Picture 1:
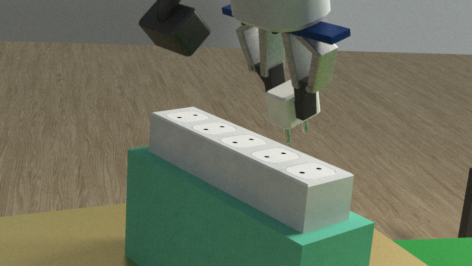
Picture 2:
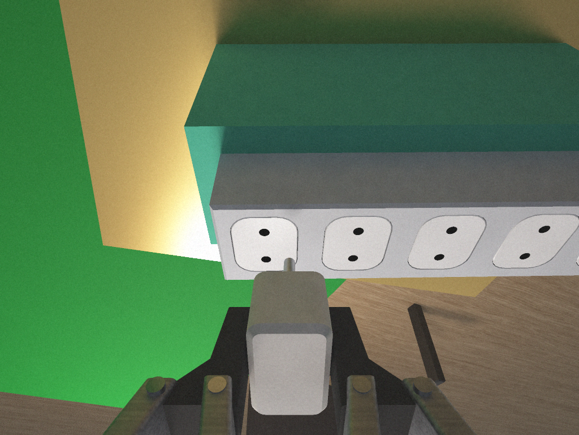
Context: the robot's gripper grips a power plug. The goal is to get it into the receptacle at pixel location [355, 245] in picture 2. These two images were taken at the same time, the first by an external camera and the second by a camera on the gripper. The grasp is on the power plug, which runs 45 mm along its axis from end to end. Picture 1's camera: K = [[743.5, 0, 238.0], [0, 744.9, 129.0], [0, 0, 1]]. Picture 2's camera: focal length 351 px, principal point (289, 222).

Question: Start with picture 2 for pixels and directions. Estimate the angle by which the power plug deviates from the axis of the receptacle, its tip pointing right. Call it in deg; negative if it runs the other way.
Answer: -1
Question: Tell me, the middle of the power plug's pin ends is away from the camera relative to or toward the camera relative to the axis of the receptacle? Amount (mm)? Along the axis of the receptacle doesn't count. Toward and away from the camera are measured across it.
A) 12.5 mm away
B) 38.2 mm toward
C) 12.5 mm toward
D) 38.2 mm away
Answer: C
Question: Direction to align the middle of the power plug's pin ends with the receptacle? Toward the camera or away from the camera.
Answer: Away
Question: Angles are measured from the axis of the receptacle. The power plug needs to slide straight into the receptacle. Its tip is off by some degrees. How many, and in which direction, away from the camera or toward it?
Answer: 16 degrees, away from the camera.
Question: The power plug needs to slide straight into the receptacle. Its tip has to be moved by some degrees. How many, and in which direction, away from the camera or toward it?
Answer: 16 degrees, toward the camera.
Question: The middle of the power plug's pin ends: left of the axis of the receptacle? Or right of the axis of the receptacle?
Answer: Left
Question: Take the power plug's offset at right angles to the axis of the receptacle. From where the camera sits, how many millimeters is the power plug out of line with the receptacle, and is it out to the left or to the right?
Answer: 30.4 mm, to the left
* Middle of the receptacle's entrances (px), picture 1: (275, 155)
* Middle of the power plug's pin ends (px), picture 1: (297, 137)
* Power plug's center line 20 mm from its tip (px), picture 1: (294, 115)
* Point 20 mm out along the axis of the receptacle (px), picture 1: (277, 132)
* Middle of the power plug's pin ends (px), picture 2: (289, 281)
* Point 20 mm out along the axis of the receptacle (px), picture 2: (362, 279)
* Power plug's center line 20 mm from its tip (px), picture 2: (289, 316)
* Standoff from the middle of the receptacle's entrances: 26.0 mm
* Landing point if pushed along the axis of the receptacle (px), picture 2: (288, 234)
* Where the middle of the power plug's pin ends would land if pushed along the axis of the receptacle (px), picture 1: (294, 168)
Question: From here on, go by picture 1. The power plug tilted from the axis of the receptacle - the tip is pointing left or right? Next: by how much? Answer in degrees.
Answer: 11 degrees right
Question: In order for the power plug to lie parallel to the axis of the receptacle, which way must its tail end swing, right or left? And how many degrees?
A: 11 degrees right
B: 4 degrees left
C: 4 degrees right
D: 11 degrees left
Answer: A
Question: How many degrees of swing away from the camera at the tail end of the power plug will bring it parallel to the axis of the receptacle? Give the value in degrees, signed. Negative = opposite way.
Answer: +12
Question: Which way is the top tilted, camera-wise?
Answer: Toward the camera.
